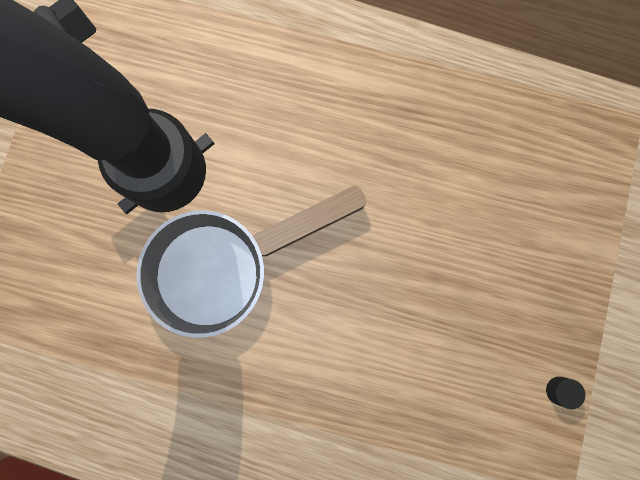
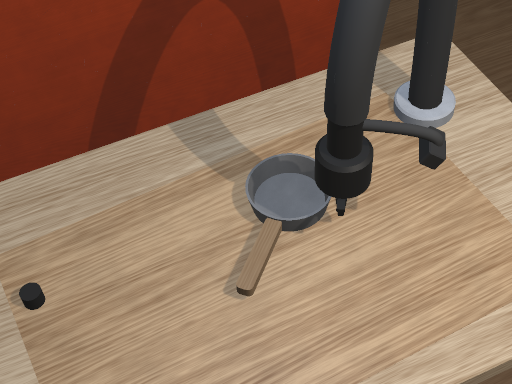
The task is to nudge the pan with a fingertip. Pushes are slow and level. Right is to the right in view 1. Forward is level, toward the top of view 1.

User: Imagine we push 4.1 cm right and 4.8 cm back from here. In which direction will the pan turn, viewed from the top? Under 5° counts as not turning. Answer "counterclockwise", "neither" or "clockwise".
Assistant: clockwise
